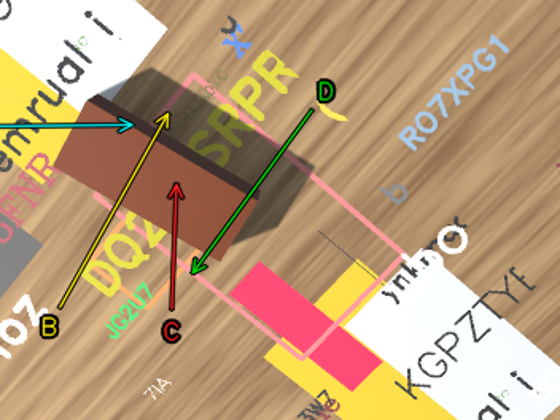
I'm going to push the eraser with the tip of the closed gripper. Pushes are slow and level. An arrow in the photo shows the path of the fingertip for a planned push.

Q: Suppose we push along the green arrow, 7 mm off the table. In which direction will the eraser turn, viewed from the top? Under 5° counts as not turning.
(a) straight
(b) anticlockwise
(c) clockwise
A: c
